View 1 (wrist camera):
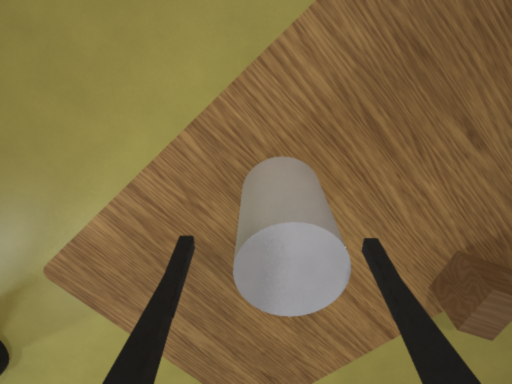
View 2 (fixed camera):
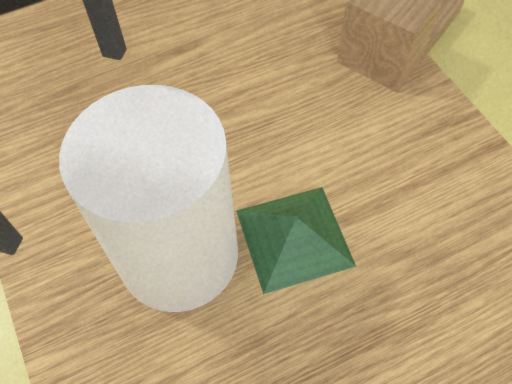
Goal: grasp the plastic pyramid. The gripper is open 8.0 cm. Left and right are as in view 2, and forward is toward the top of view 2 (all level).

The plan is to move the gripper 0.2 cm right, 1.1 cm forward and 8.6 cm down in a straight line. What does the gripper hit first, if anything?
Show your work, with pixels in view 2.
Path of the gripper's tip: (66, 138) to (127, 220)
Height above the table: 10.6 cm to 2.0 cm
Nothing is in the way.
Answer: Nothing
